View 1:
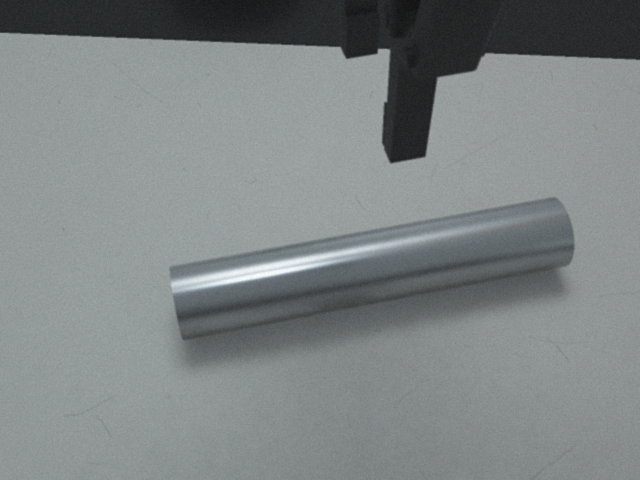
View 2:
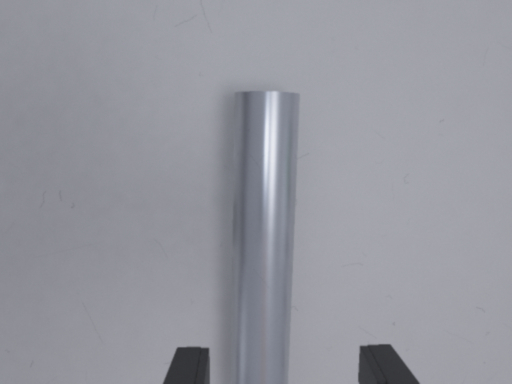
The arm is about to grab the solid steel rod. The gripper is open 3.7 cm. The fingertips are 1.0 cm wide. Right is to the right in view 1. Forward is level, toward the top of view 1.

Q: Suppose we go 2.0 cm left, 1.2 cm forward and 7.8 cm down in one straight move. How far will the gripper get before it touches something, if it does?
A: About 6.6 cm
